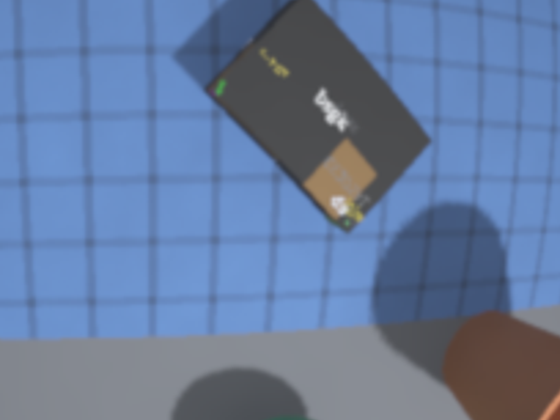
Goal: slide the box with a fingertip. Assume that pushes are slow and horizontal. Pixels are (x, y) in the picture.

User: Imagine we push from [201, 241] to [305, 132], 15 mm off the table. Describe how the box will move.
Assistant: It slides along with almost no turn.
